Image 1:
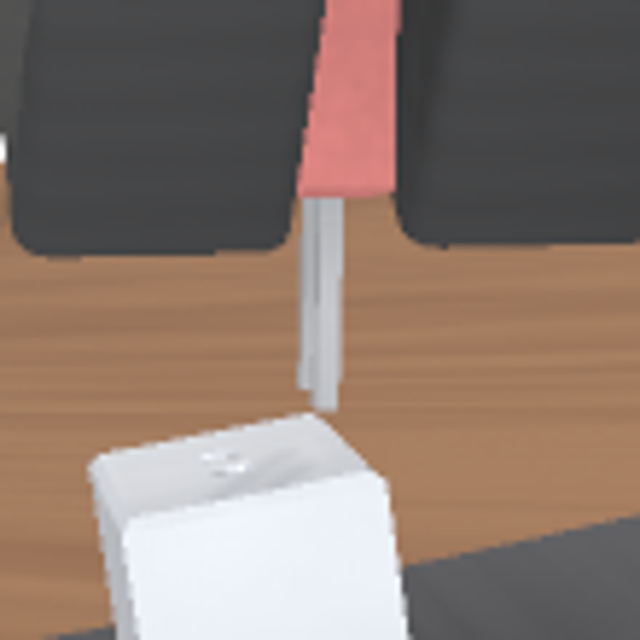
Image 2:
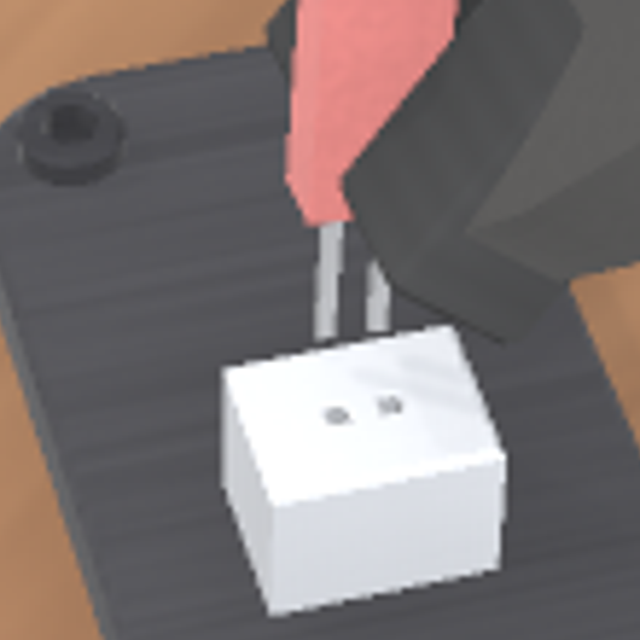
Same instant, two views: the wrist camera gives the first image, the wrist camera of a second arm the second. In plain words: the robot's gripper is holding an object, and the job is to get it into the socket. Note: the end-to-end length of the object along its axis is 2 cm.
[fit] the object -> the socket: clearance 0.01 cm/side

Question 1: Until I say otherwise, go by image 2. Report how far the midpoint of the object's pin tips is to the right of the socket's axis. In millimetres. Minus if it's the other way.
-1
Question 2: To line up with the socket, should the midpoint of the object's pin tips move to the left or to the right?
right
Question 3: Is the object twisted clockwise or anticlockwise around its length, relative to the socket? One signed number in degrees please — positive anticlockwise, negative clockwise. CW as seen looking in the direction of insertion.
-0.2
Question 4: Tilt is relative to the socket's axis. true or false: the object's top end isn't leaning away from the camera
false
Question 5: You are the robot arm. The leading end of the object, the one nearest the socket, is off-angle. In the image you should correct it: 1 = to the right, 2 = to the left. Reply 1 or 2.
1
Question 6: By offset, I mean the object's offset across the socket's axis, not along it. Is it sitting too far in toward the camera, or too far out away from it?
Too far out away from it
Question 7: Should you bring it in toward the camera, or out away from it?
In toward the camera
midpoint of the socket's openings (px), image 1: (226, 462)
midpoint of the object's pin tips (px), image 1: (317, 397)
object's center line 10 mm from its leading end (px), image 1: (323, 104)
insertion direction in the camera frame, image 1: [0.19, 0.98, 0.04]
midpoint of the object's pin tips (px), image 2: (349, 330)
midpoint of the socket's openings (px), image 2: (364, 408)
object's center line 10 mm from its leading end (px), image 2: (364, 152)
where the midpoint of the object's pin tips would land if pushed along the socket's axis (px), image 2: (348, 354)
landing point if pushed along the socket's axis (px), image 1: (324, 444)
